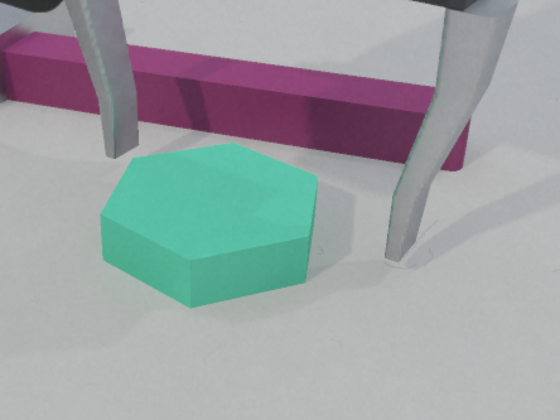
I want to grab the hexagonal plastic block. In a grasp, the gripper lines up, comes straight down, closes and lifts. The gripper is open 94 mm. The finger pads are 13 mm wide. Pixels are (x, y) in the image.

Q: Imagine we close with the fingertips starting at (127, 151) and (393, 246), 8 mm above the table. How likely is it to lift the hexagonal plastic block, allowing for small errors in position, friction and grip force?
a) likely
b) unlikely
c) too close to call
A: c
